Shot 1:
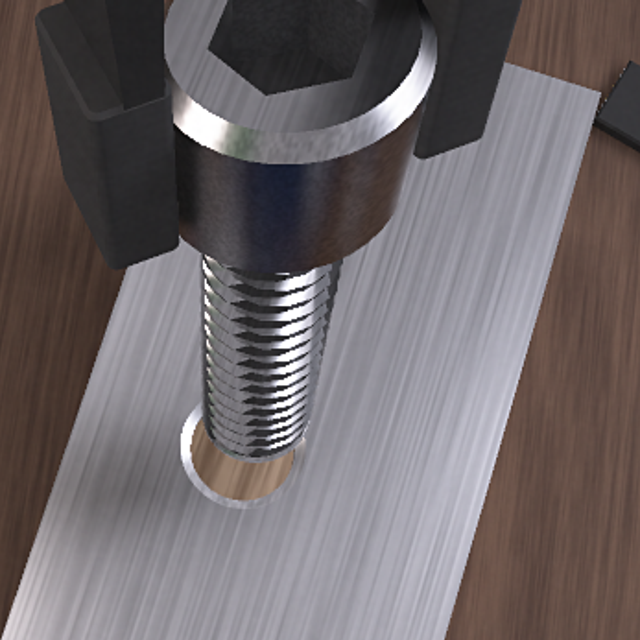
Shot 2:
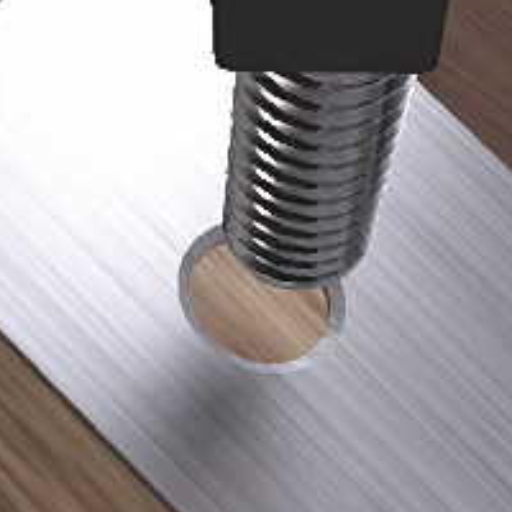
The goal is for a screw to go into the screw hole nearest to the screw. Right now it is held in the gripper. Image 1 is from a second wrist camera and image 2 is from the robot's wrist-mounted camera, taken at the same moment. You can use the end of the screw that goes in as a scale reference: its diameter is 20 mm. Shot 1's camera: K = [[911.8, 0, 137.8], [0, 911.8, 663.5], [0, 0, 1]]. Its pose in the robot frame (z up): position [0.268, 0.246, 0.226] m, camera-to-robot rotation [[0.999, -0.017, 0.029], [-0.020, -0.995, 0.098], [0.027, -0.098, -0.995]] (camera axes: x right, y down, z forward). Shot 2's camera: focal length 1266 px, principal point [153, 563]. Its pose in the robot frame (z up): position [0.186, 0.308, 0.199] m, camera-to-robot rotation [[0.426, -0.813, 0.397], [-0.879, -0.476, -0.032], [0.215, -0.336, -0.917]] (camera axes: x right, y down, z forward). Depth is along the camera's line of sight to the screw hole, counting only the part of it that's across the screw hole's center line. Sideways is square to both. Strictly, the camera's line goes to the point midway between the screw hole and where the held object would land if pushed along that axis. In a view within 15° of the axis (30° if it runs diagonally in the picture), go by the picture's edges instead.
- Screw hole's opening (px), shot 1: [243, 447]
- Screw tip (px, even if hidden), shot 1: [255, 417]
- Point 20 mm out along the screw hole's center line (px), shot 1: [259, 410]
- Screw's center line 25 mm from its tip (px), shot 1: [263, 330]
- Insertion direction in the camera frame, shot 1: [-0.03, 0.10, 0.99]
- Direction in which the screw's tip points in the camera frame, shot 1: [0.07, 0.29, 0.95]
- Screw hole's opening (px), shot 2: [262, 294]
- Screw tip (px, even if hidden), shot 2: [296, 229]
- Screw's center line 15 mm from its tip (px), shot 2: [309, 155]
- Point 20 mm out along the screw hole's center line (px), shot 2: [308, 211]
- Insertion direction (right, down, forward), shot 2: [-0.21, 0.34, 0.92]
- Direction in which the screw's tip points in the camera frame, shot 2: [0.00, 0.34, 0.94]
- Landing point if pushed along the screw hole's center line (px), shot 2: [261, 293]
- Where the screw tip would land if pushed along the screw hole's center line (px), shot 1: [243, 446]
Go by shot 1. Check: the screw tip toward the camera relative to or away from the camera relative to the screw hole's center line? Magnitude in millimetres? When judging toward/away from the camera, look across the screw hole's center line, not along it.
0.3 mm away
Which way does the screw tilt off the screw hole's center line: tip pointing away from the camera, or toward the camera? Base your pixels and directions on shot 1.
Toward
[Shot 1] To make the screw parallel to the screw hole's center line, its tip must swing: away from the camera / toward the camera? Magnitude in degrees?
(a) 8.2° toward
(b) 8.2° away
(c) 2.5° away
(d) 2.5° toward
b
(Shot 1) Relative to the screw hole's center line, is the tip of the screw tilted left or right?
Right
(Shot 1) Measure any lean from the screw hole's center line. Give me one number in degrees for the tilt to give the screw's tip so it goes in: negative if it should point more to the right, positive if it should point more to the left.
+9.6°
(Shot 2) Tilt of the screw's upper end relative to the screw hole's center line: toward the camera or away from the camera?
Toward
